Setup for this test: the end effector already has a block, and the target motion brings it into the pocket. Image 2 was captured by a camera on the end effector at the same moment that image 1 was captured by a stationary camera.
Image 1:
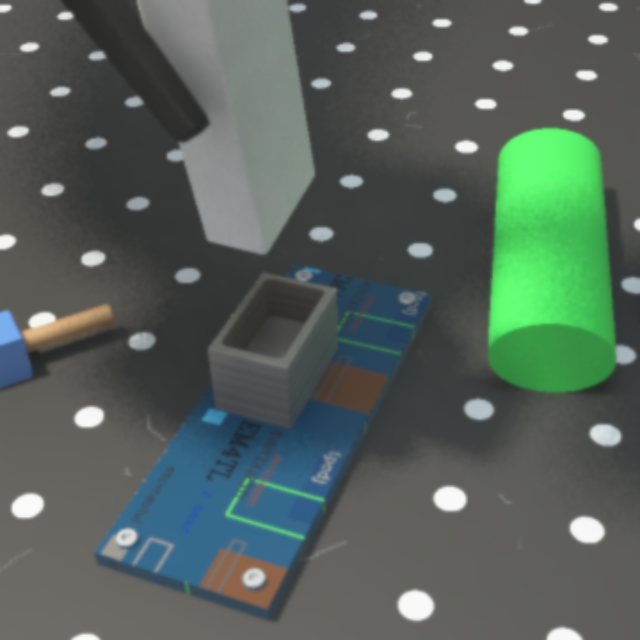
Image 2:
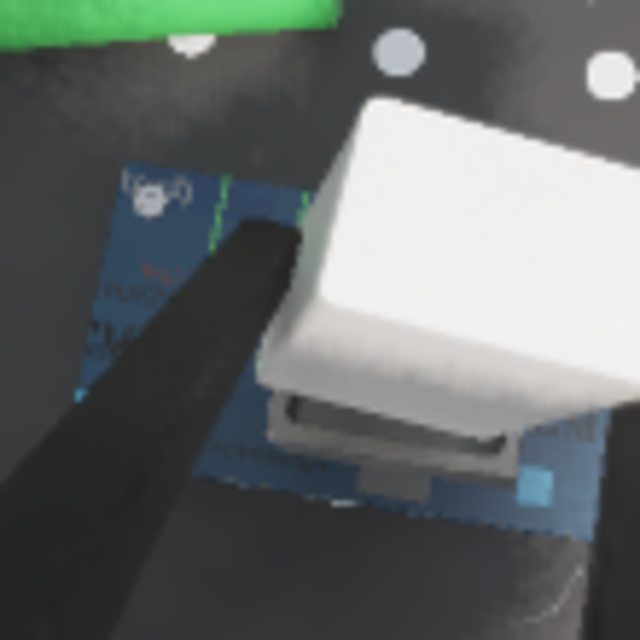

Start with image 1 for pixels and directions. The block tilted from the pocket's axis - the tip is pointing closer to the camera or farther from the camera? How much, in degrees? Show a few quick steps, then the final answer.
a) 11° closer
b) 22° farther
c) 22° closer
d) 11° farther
If it were straight, the block would be seen about 58° from end-on
It's seen about 47° from end-on
Its top leans 58 - 47 = 11° closer to the camera, so its tip points farther from the camera
Final answer: d

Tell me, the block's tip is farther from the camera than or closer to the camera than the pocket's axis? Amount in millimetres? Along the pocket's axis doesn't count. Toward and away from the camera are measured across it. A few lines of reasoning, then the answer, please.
Tip at [261, 206], pocket at [274, 316]
Gap along the axis ≈ 31.6 mm
Pushed straight in, it lands at [270, 316]
Its miss has a component of 0.6 px farther from the camera
Scale that way ≈ 2.55 px/mm
Offset = 0.6 / 2.55 = 0.2 mm
Final answer: 0.2 mm farther

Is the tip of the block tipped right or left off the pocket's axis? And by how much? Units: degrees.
6° right
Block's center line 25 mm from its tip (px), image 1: [241, 116]
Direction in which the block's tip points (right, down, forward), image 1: [0.13, 0.56, 0.82]
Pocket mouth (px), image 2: [403, 377]
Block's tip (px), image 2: [388, 345]
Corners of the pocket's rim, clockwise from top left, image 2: [306, 296], [522, 332], [502, 459], [283, 422]
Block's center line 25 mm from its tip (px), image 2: [426, 317]
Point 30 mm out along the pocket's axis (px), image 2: [388, 339]
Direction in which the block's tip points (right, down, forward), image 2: [-0.35, 0.16, 0.92]
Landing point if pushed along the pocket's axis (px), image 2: [403, 385]
